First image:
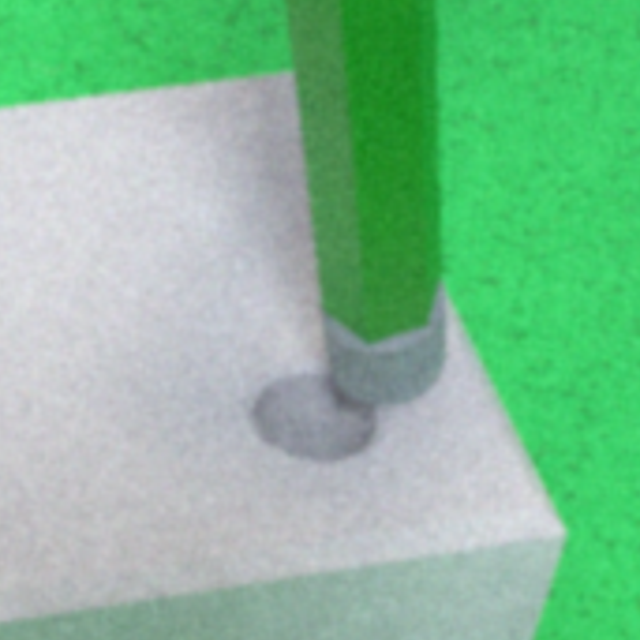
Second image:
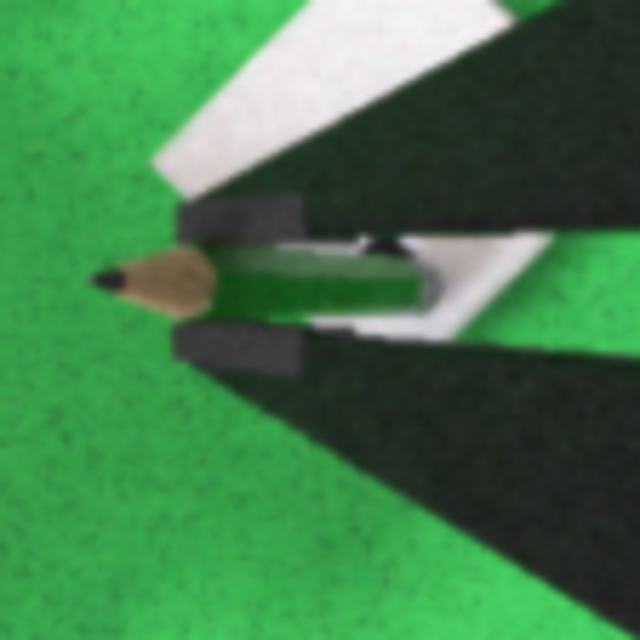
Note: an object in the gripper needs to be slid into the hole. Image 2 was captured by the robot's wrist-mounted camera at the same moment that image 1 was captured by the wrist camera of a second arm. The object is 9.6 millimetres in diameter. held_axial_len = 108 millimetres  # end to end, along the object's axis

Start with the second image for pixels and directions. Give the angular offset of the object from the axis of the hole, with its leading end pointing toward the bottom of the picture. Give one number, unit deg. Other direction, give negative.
1.6
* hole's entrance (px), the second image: (387, 267)
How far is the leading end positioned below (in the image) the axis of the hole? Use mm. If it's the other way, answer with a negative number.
3.3
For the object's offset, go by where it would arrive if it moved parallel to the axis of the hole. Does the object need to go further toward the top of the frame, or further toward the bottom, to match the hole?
Further toward the top
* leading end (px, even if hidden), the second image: (418, 287)
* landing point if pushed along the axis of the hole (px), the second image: (417, 287)
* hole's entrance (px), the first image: (316, 409)
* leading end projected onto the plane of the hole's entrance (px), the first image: (380, 389)
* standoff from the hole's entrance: 3.4 mm
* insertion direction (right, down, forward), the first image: [0.00, 0.63, 0.78]
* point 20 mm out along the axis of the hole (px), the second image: (389, 268)
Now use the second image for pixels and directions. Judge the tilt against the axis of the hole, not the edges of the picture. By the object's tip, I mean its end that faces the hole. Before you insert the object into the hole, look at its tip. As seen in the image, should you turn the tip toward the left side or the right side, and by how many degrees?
The left side, 20.1 degrees
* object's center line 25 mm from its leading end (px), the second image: (365, 286)
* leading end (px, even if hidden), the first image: (386, 359)
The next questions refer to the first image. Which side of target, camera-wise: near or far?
Far.
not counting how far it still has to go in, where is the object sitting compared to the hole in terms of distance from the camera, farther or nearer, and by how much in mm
farther, 3.5 mm
